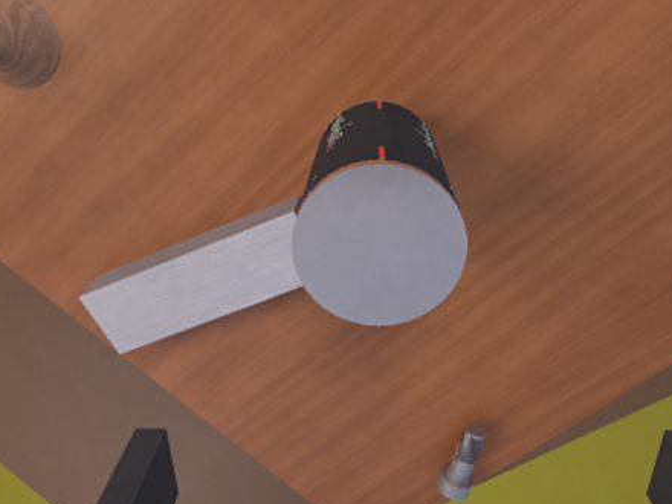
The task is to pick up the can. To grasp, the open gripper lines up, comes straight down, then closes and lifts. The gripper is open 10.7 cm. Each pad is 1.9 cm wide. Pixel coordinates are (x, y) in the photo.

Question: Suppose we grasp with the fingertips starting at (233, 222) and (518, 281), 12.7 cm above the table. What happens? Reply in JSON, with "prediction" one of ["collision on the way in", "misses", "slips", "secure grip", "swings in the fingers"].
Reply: {"prediction": "misses"}
